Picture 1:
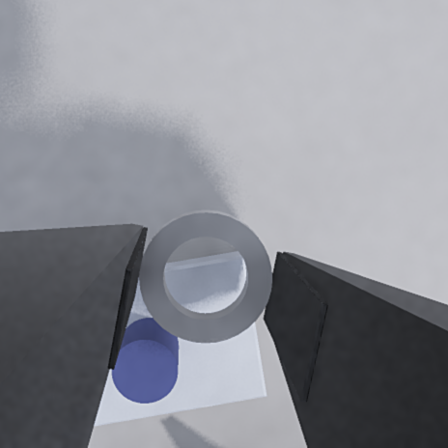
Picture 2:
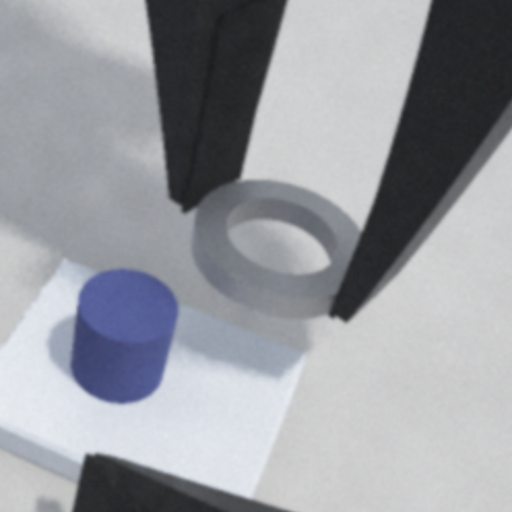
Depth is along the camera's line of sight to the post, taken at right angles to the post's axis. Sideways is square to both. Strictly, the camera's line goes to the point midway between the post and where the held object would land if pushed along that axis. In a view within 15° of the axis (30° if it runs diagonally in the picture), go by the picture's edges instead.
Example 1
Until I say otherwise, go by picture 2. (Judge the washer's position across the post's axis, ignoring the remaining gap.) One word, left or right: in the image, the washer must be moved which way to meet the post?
left
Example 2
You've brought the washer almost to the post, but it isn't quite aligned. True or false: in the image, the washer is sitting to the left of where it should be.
False
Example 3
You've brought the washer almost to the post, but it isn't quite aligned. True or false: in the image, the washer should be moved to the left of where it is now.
True
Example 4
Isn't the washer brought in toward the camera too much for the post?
No
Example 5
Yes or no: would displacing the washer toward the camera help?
Yes
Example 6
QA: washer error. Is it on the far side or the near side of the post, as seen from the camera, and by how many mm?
Far side, 20.4 mm
